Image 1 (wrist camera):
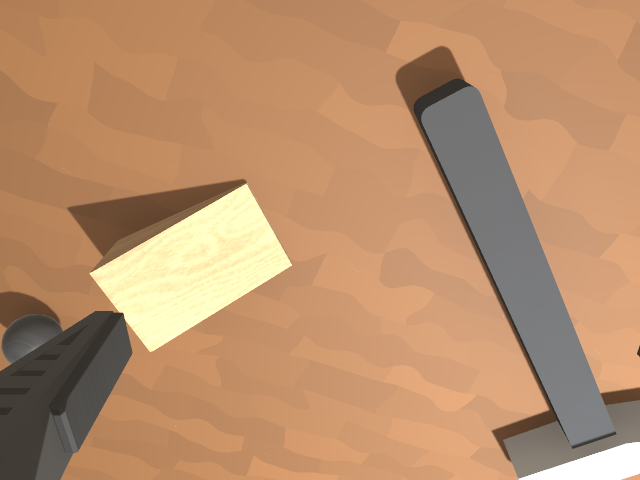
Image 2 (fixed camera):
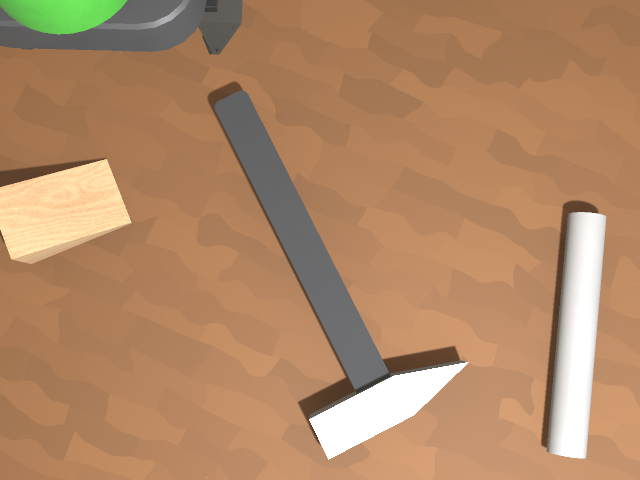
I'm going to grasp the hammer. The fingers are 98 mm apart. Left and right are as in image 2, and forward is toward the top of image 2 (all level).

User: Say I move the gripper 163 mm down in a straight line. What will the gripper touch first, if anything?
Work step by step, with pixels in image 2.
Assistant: Path of the gripper's tip: (121, 43) to (177, 124)
Height above the table: 167 mm to 5 mm
After 145 mm, a finger hits the hammer at (240, 113).
Answer: The hammer
